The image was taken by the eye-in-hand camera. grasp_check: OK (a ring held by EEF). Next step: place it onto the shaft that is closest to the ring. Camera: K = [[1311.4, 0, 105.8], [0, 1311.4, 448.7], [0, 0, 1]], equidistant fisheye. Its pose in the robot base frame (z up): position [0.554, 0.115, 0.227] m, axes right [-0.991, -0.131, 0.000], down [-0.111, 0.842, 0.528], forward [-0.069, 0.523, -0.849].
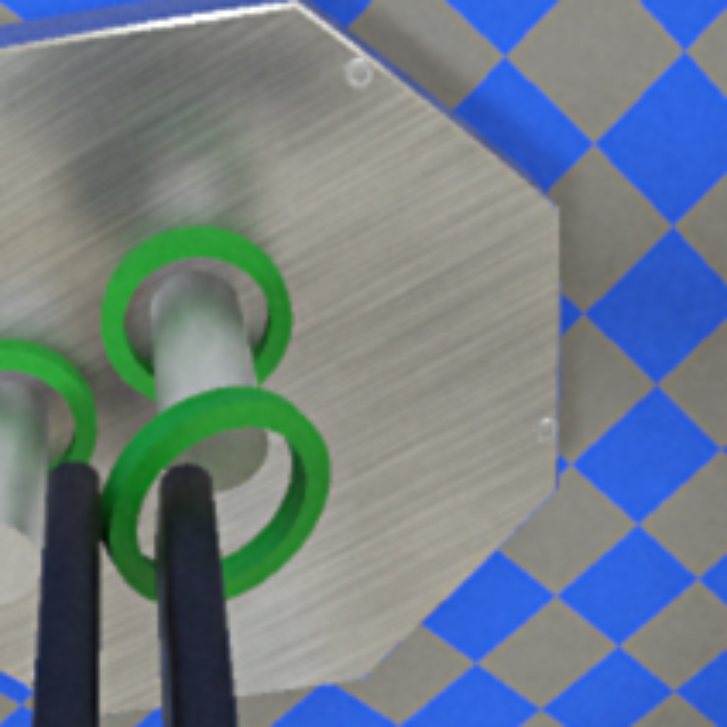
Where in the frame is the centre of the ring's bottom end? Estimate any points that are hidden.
(209, 491)
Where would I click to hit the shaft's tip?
(213, 446)
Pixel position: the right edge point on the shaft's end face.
(268, 439)
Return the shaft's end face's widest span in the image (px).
110
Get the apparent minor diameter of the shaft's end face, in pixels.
93
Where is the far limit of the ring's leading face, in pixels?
(217, 580)
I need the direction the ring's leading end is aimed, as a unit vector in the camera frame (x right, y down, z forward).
[-0.37, -0.51, 0.78]
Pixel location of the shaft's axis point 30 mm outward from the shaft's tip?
(229, 570)
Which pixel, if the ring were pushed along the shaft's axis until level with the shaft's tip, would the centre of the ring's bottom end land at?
(204, 442)
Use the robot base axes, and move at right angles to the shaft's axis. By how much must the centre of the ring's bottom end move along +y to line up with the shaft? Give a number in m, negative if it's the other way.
0.0005
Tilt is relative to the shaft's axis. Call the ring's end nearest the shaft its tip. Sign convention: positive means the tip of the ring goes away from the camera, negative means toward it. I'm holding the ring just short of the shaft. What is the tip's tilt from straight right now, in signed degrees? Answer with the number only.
-5
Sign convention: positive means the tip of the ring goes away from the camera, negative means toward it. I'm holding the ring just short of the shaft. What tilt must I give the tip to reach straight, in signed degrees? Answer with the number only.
5
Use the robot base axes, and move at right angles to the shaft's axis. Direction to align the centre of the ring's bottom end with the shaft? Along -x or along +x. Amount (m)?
0.0015 m -x
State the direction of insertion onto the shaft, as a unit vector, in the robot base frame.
[0.00, 0.00, -1.00]
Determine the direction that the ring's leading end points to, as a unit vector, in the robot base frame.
[0.37, 0.02, -0.93]
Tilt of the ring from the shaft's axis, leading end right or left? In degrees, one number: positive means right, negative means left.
-21
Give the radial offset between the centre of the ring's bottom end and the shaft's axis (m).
0.0016
